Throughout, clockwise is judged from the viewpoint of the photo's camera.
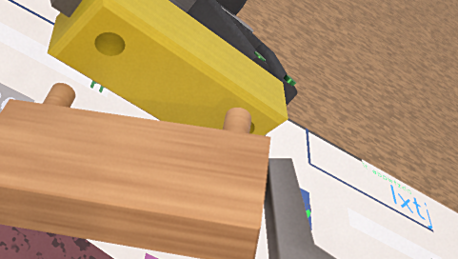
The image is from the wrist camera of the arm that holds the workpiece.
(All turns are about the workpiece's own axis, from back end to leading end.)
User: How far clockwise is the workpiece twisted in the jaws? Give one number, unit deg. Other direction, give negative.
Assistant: 2
